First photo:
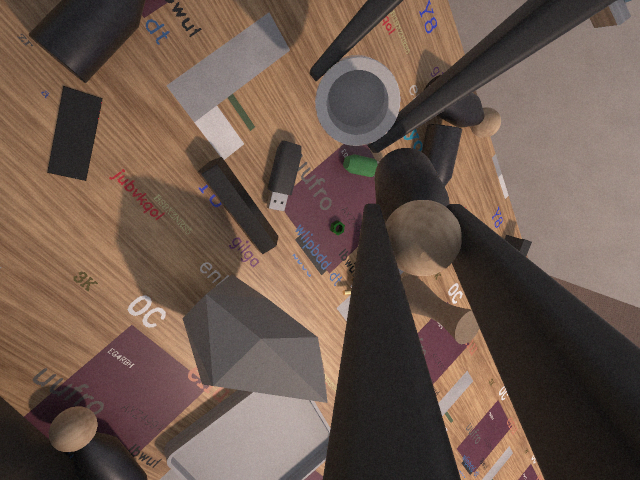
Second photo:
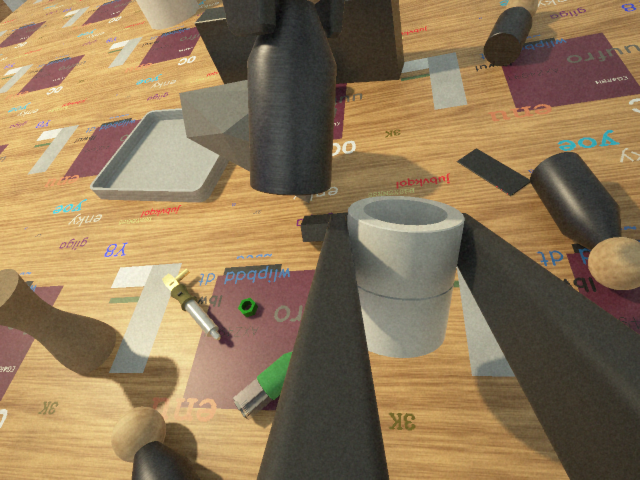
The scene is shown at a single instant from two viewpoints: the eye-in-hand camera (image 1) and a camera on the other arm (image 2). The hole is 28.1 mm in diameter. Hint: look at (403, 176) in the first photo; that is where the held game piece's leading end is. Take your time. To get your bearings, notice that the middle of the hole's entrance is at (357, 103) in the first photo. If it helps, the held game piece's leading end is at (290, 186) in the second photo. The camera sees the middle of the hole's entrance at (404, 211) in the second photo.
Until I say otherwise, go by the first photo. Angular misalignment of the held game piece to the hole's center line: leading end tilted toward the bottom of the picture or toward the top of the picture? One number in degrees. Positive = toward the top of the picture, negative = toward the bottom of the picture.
0
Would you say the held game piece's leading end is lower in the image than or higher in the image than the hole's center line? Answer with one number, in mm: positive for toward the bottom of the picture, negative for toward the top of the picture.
31.7
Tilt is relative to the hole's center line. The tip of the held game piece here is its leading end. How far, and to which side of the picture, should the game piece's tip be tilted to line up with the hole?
2° to the left
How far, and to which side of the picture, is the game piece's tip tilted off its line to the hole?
2° to the right
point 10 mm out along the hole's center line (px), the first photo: (358, 106)
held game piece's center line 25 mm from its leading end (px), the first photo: (409, 194)
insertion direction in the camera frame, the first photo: [0.06, -0.44, 0.89]
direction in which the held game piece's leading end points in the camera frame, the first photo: [0.10, -0.45, 0.89]
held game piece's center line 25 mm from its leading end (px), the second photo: (291, 109)
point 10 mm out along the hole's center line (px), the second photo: (407, 182)
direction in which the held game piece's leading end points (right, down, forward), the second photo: [-0.04, 0.94, 0.34]
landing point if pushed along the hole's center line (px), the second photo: (291, 206)
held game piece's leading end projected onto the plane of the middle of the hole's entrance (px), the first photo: (401, 172)
